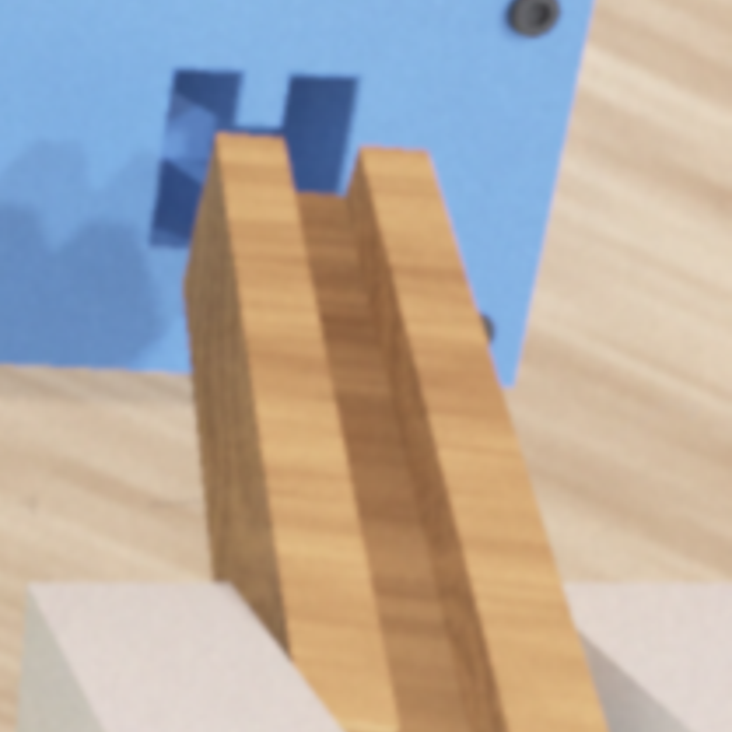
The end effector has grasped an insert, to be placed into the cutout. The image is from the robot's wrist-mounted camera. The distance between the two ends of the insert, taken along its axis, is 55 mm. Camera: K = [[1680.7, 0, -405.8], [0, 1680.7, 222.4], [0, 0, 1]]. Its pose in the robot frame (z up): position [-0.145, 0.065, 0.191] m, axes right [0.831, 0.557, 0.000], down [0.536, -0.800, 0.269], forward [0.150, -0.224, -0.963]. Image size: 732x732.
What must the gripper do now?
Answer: Swing the insert's tail end 12° to the right and 23° toward the top of the picture, pivoting on its tip. Roll it 3° clockwise, as seen from its tail end. Shift the insert 4 mm to the right. Then slide it straight in.

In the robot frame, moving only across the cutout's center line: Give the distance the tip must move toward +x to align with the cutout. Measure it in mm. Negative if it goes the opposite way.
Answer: 3

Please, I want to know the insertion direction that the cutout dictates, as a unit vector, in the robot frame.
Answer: [0.00, 0.00, -1.00]

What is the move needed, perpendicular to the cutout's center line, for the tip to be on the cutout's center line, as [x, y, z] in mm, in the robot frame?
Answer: [3.1, 1.8, 0.0]
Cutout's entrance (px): (252, 164)
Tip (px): (298, 217)
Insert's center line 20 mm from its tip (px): (332, 388)
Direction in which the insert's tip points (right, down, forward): [0.20, -0.61, 0.76]
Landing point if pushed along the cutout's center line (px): (214, 161)
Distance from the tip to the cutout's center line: 4 mm
